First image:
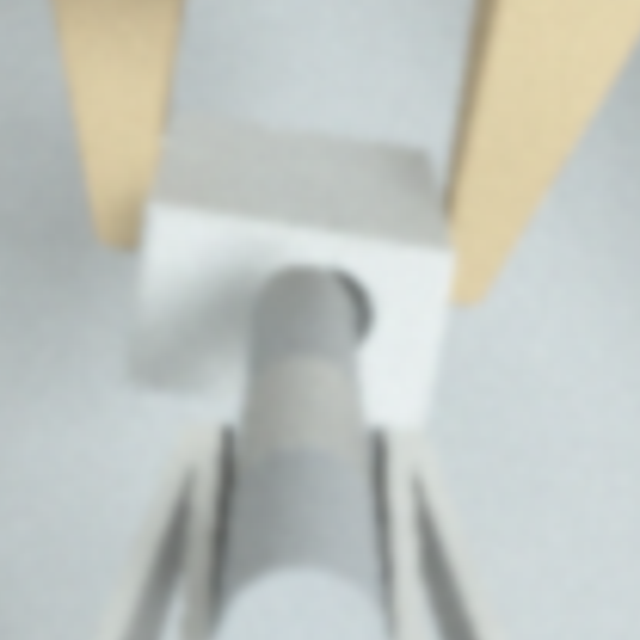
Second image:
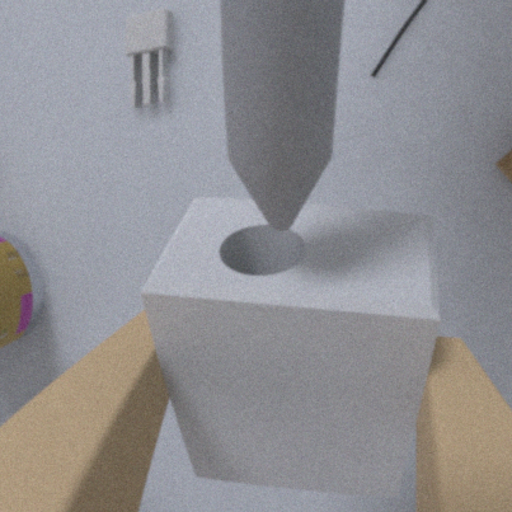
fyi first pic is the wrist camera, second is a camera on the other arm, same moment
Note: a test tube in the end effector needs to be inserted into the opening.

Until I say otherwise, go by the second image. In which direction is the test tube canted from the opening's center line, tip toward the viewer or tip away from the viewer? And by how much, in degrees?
Away, 7°

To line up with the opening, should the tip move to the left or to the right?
Left

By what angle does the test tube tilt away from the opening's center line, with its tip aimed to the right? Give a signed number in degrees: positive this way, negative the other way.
1

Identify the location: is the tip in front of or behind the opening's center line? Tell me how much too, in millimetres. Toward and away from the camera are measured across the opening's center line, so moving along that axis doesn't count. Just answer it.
In front, 6.2 mm

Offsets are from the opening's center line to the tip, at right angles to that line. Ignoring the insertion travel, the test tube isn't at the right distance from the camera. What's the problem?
It's too close to the camera.
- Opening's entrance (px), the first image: (325, 314)
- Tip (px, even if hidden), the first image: (303, 291)
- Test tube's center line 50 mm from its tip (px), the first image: (303, 418)
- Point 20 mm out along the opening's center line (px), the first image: (327, 377)
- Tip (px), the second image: (281, 223)
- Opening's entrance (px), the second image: (262, 248)
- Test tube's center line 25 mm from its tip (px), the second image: (281, 33)
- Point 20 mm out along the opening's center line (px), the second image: (259, 118)
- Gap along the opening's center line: 8.2 mm
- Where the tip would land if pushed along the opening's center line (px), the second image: (282, 274)
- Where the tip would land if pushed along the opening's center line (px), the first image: (303, 269)

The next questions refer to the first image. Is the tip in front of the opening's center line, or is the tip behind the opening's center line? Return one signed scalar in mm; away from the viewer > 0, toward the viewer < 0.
-6.1

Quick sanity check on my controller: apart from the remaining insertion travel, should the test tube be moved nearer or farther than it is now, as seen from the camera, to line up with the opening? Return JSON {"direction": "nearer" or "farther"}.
{"direction": "farther"}
